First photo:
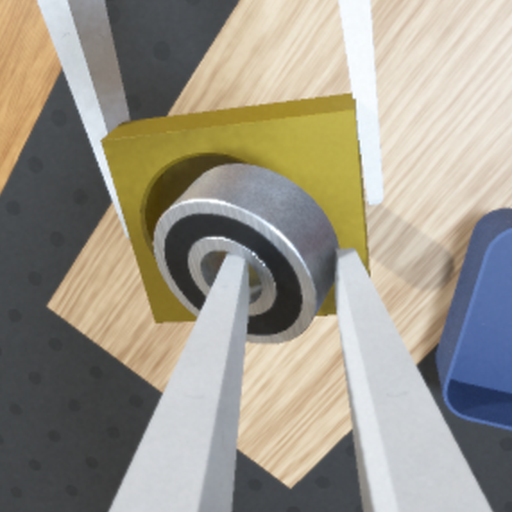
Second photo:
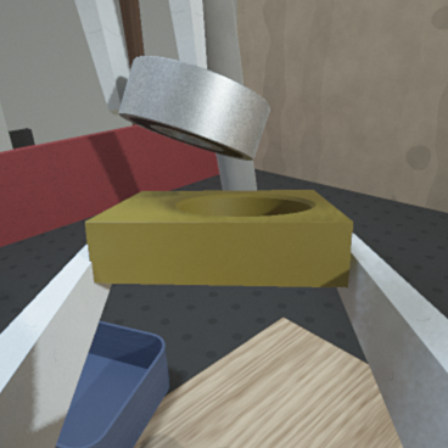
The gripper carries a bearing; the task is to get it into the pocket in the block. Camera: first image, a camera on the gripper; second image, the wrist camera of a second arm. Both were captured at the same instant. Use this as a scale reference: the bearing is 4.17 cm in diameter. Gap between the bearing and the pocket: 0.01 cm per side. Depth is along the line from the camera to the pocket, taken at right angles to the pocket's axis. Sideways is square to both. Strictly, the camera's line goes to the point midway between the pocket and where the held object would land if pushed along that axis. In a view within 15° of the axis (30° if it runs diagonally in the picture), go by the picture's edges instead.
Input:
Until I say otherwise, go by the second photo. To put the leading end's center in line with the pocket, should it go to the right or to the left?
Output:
right

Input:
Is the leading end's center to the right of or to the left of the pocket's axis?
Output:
left
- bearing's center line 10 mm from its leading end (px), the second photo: [197, 105]
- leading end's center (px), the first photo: [259, 239]
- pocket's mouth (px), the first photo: [215, 227]

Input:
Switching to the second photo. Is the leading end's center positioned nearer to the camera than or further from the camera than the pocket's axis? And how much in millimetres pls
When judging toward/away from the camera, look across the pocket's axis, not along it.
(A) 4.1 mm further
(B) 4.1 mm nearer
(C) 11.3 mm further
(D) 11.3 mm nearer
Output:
B

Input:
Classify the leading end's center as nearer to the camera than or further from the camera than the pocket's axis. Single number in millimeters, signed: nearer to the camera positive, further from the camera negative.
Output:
+4.1
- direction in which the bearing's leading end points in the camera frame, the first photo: [0.44, -0.62, 0.65]

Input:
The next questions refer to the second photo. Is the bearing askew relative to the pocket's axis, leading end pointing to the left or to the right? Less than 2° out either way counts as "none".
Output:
left
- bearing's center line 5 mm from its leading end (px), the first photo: [250, 252]
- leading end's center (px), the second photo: [186, 138]

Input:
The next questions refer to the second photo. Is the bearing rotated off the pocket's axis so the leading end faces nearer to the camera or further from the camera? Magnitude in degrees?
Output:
nearer, 7.1°

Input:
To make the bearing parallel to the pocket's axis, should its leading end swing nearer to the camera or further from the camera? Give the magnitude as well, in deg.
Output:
further, 7.1°
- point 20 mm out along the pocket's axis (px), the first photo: [197, 262]
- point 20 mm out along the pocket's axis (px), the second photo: [244, 138]
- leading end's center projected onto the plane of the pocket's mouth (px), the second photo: [188, 206]
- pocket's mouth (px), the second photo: [244, 203]
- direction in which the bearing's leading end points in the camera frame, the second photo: [-0.31, 0.94, 0.15]
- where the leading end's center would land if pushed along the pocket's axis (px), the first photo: [271, 205]

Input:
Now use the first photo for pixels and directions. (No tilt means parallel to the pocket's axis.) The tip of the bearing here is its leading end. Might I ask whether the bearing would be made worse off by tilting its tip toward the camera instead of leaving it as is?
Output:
Yes

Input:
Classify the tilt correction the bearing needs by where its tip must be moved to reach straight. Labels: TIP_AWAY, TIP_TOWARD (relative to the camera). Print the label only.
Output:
TIP_AWAY

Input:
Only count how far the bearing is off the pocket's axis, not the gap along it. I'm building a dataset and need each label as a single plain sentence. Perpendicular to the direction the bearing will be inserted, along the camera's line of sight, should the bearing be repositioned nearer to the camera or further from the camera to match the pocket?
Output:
It should be repositioned further from the camera.

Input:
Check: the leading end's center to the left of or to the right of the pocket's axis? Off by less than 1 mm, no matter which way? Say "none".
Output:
right

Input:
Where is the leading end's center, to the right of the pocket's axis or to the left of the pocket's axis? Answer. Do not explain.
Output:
right
